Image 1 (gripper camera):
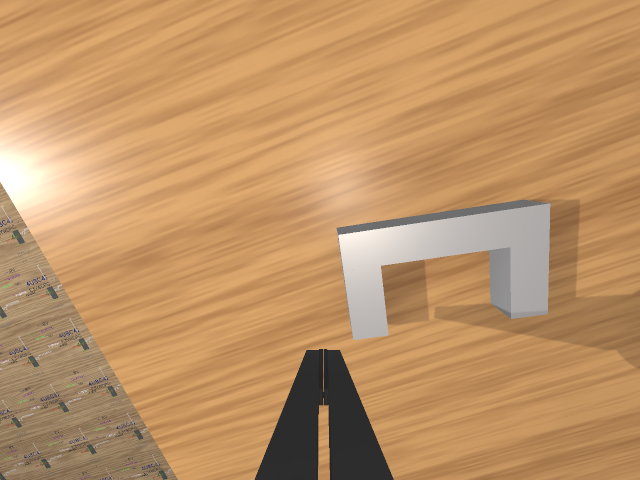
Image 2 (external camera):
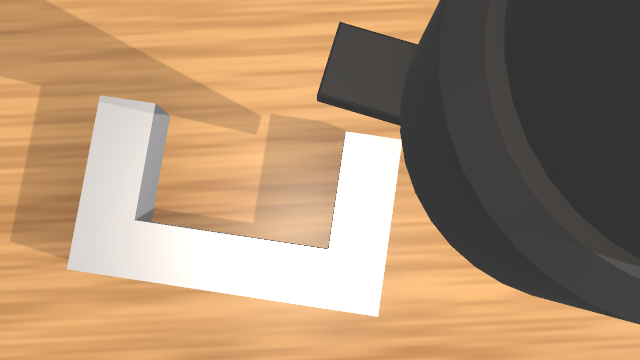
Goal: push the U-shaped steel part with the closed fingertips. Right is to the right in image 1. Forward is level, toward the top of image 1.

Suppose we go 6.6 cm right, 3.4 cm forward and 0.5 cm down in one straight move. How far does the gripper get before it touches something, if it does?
All the way
